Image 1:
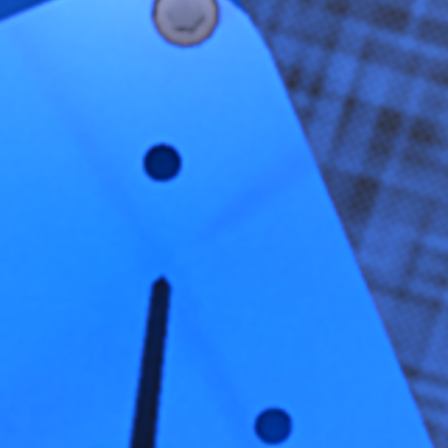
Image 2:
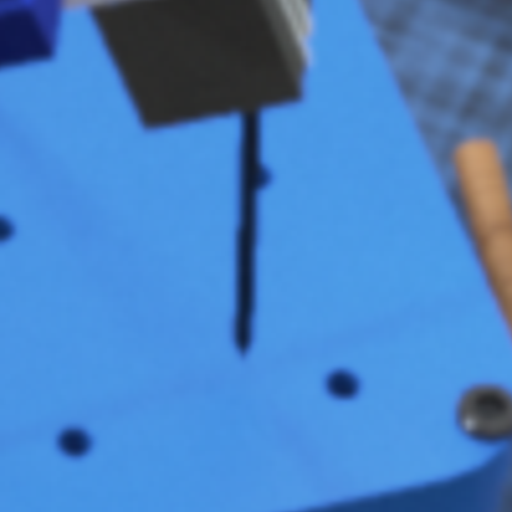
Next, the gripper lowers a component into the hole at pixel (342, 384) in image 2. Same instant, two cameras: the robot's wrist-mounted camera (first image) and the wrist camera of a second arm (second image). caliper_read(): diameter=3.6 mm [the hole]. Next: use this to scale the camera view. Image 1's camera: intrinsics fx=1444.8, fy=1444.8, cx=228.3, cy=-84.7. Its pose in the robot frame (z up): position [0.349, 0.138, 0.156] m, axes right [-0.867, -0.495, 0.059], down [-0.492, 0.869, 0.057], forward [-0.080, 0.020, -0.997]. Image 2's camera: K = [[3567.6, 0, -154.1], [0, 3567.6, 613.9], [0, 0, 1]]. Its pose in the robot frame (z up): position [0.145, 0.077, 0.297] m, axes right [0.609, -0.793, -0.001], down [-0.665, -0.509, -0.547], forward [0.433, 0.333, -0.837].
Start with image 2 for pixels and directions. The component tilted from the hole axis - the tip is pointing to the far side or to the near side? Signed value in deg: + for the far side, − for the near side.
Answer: -3.1
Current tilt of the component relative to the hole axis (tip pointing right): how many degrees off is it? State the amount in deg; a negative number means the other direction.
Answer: 4.5
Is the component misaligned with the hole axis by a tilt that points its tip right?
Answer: Yes
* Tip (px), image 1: [162, 276]
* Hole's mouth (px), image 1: [162, 162]
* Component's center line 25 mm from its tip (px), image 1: [146, 409]
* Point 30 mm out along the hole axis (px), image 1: [168, 262]
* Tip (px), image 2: [243, 358]
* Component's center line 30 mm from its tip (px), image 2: [250, 131]
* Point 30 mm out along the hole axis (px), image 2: [382, 177]
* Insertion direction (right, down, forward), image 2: [0.00, 0.55, 0.84]
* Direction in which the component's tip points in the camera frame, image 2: [0.07, 0.60, 0.80]
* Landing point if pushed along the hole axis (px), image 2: [240, 373]
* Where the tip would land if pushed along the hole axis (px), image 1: [162, 268]
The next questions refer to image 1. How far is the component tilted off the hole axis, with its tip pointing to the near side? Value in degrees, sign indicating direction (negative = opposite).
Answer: 4.1
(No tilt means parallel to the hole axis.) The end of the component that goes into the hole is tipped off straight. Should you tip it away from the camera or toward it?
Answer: away
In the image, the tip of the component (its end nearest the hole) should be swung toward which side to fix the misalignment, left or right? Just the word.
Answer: left
